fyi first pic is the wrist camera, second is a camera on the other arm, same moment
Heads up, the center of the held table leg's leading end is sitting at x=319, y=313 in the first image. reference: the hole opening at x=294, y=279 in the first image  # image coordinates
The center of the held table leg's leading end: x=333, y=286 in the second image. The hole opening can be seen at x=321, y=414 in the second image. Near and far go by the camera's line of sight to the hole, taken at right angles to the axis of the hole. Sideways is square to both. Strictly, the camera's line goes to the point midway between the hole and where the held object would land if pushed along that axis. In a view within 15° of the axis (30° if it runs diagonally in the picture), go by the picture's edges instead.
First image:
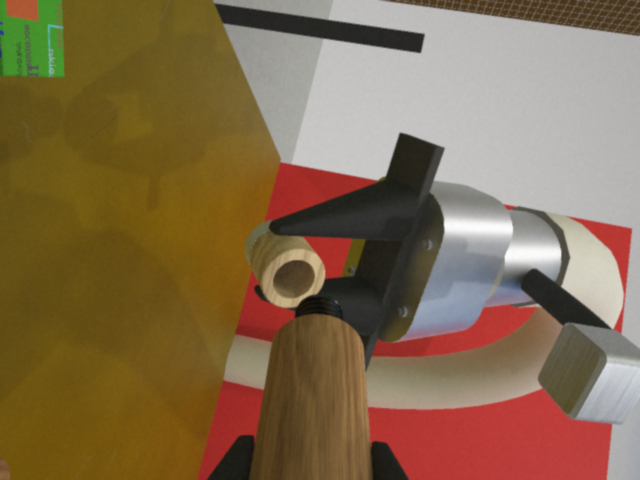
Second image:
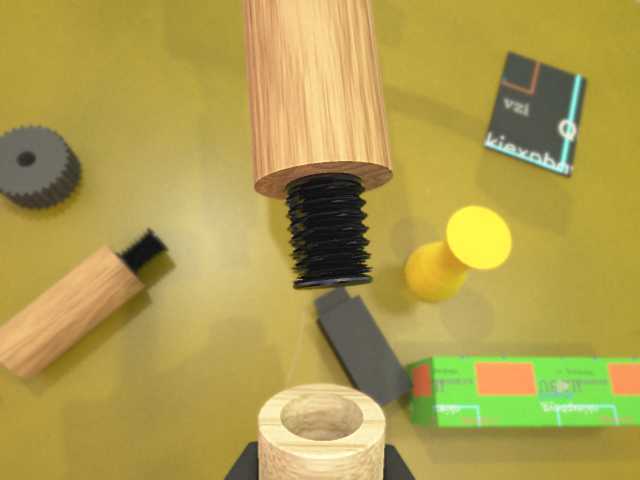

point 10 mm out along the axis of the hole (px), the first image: x=302, y=292
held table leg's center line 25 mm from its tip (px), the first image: x=316, y=364
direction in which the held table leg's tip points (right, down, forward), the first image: [0.03, -0.43, 0.90]
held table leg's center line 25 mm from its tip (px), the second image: x=321, y=158
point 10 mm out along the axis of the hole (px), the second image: x=322, y=368
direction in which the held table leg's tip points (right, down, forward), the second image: [0.09, 0.98, -0.15]
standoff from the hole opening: 26.8 mm
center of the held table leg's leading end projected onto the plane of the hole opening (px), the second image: x=330, y=414
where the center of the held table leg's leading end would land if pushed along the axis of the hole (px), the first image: x=294, y=275
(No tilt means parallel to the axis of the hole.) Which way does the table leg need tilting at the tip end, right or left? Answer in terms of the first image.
Left
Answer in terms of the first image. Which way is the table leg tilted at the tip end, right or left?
Right
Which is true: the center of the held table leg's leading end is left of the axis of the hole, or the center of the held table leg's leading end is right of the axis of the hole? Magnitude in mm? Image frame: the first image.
1.0 mm right
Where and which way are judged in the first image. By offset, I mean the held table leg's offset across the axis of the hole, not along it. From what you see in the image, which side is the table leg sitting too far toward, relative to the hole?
The right
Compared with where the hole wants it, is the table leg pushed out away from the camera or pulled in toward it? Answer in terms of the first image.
Pulled in
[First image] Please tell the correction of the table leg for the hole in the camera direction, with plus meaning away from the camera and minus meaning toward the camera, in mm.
+1.5 mm
